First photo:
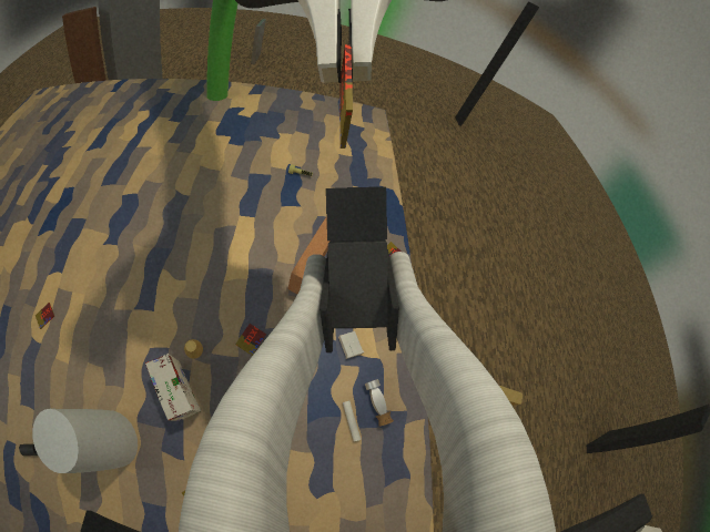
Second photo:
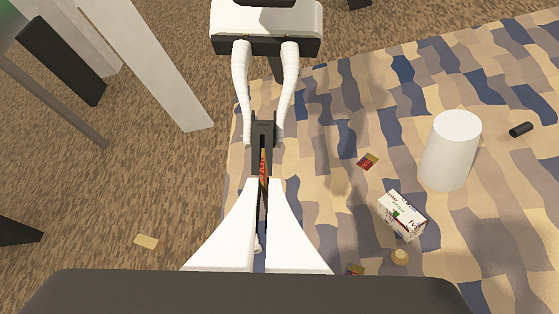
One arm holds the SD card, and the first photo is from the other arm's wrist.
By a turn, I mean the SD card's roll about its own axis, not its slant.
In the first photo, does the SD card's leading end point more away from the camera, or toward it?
Toward
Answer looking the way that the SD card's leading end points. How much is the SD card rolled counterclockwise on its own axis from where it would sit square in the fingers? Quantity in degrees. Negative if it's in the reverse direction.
8.0
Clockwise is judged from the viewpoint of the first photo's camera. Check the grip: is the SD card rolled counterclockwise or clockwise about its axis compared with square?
Clockwise
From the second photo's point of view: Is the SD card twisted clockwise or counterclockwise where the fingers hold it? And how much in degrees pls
Counterclockwise, 8.0°
